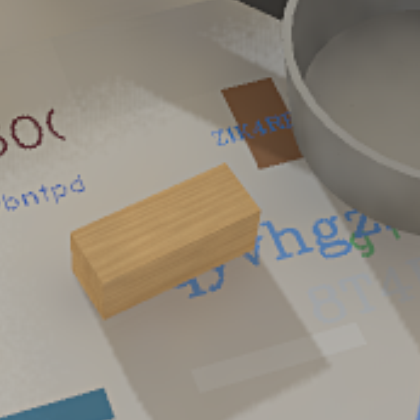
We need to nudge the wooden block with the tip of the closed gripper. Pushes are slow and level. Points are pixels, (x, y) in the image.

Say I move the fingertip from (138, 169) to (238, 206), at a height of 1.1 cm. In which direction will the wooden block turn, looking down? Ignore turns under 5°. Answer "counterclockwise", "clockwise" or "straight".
clockwise
